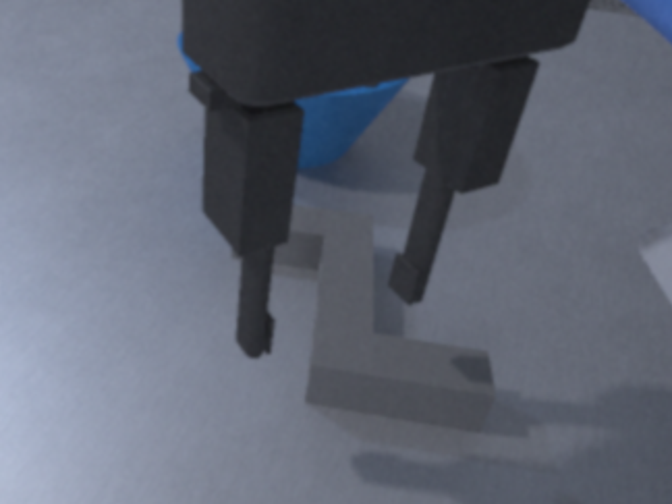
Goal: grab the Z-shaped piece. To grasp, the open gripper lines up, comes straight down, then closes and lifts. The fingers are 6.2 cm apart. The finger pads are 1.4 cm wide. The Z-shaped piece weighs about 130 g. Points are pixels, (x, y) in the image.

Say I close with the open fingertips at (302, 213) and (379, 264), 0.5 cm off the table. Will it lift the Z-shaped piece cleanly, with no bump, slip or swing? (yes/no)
no
